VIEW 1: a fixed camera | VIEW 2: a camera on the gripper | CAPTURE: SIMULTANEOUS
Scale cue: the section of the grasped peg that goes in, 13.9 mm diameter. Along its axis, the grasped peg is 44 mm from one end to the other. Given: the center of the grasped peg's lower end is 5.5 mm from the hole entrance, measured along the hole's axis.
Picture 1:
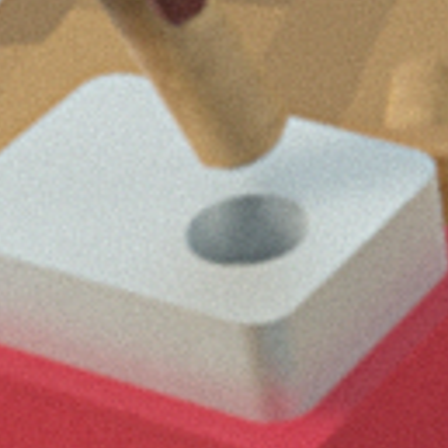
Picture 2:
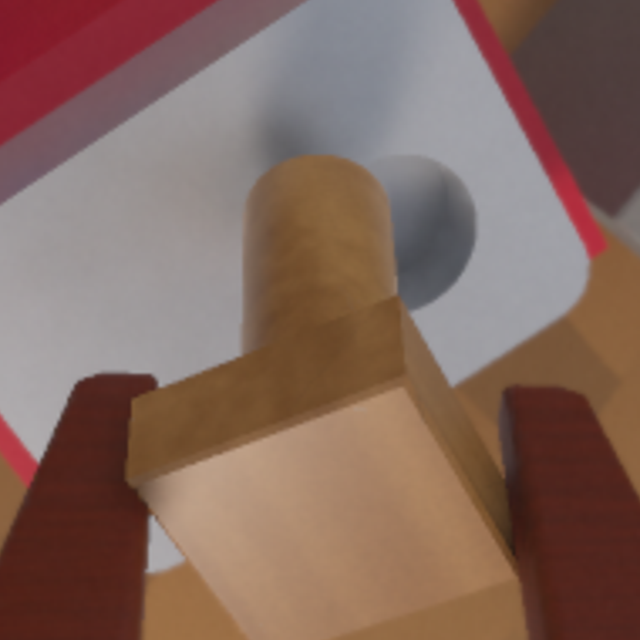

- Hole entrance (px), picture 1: [248, 229]
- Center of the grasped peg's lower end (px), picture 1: [250, 147]
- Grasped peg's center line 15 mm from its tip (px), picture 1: [195, 58]
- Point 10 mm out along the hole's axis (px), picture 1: [236, 167]
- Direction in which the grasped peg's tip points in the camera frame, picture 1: [0.40, 0.72, 0.57]
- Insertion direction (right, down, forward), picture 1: [0.05, 0.75, 0.66]
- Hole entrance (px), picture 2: [396, 236]
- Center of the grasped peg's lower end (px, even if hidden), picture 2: [316, 205]
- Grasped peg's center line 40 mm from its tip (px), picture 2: [327, 495]
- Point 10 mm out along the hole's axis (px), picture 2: [427, 270]
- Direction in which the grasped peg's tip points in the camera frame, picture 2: [0.03, -0.65, 0.76]
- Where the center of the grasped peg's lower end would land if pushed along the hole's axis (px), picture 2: [301, 188]
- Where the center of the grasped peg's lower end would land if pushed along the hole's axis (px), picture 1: [256, 181]

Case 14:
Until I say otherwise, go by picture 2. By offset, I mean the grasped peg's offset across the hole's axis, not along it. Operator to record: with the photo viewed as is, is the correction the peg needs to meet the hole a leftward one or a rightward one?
Rightward

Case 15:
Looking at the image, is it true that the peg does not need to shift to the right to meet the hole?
No

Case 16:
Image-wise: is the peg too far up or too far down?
Too far up

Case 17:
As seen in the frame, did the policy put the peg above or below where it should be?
Above

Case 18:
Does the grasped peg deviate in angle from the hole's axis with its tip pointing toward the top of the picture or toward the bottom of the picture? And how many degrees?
Up, 16 degrees

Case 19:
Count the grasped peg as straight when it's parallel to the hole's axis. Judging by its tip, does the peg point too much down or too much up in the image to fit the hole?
up

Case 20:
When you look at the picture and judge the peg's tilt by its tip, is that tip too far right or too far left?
The tip is too far right.

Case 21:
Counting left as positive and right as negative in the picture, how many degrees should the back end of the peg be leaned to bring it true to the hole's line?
-13°

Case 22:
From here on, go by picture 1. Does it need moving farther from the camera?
No.

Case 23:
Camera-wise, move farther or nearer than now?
Nearer
